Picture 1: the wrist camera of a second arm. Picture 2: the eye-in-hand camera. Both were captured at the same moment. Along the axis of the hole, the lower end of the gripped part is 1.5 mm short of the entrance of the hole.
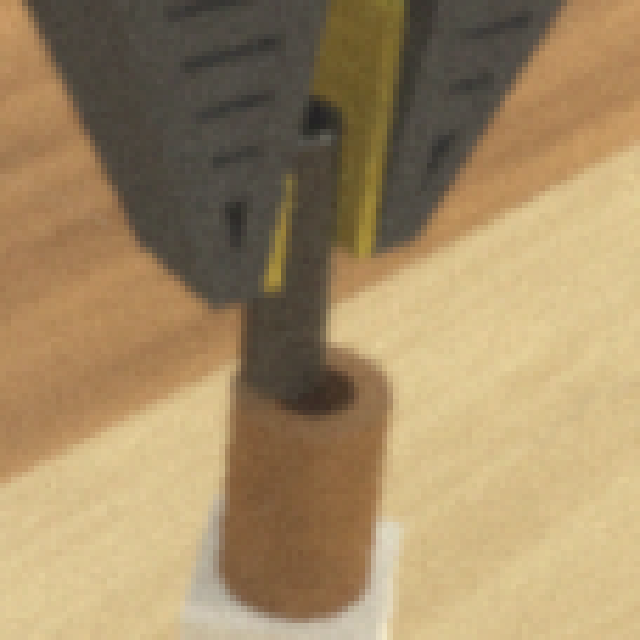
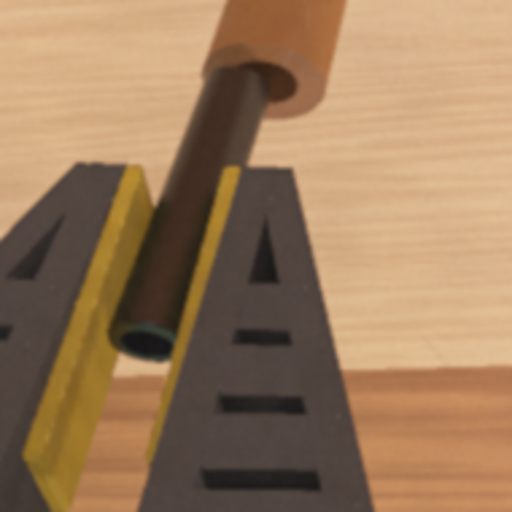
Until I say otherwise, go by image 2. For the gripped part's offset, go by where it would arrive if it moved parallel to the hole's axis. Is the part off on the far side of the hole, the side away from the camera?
No

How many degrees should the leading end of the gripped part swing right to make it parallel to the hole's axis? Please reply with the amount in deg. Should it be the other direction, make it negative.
-2

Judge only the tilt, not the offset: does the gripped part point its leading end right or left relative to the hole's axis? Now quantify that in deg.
2° right

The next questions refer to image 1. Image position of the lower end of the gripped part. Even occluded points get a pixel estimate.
[282, 371]

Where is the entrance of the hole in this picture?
[312, 389]

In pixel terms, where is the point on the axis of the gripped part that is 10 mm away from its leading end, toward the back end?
[289, 254]

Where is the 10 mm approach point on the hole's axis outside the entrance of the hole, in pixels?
[323, 272]

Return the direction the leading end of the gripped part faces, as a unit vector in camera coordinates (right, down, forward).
[-0.01, 0.78, 0.63]

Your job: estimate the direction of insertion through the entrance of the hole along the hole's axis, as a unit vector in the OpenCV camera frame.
[-0.03, 0.79, 0.62]

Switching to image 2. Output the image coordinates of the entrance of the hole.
[263, 82]

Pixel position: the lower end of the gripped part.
[237, 87]

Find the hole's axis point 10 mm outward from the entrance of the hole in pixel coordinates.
[232, 188]

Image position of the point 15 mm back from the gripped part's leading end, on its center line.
[177, 258]

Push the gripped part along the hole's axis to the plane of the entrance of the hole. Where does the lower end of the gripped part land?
[242, 73]

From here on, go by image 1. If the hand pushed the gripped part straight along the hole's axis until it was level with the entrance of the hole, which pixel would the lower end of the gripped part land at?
[280, 388]

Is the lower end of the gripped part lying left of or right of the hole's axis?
Left
